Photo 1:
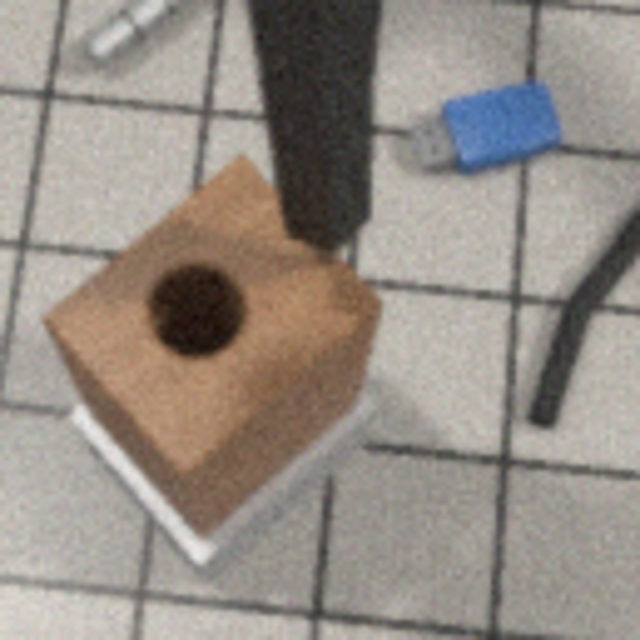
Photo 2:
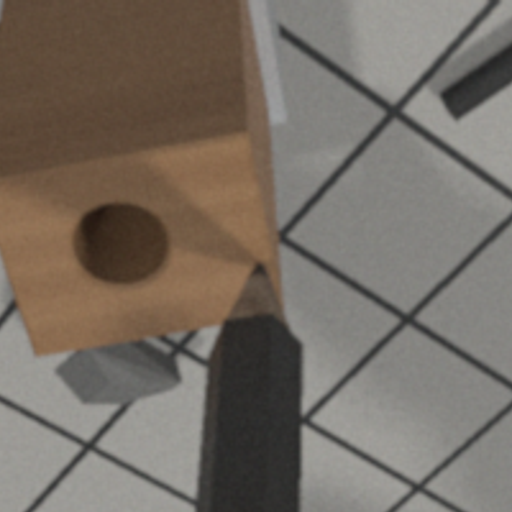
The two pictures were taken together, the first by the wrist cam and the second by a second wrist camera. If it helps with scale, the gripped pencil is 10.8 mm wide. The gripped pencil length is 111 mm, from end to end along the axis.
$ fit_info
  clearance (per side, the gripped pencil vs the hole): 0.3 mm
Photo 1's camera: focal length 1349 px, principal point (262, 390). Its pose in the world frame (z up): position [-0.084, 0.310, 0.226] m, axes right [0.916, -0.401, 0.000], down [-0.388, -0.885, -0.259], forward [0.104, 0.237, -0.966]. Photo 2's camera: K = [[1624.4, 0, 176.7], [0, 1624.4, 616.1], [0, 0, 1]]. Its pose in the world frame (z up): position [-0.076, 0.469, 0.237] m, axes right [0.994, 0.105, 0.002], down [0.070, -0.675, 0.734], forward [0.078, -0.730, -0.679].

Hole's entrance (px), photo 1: (196, 310)
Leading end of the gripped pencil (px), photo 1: (328, 261)
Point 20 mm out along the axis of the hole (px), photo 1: (187, 248)
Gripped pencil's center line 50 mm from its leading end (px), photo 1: (312, 50)
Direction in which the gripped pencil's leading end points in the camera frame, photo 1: [0.07, 0.25, 0.96]
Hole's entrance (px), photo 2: (120, 247)
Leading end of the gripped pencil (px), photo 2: (259, 265)
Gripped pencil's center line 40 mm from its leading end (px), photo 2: (248, 486)
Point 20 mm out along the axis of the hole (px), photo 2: (116, 353)
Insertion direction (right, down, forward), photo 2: [0.00, -0.73, 0.68]
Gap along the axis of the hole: 0.2 mm
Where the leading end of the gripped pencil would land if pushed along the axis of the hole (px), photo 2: (259, 265)
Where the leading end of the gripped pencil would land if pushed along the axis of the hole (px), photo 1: (328, 261)

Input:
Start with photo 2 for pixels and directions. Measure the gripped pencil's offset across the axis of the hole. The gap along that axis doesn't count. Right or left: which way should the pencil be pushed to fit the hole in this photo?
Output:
It should be pushed to the left.

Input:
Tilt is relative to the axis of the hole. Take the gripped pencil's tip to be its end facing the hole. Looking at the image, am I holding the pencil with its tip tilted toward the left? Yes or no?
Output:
No

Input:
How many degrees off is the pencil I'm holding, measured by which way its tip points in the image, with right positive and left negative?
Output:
4°

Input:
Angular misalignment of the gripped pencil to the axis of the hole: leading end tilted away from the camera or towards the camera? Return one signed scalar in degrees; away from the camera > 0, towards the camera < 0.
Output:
2

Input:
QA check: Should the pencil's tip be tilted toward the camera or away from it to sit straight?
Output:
The tip should be tilted 2° toward the camera.

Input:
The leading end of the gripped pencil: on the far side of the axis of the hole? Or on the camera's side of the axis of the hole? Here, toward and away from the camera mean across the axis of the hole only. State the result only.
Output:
Far side

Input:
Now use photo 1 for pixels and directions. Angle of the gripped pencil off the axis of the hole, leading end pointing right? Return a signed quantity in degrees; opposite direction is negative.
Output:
4

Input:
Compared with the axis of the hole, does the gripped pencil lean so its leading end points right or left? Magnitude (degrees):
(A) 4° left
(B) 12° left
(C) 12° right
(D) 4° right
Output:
D
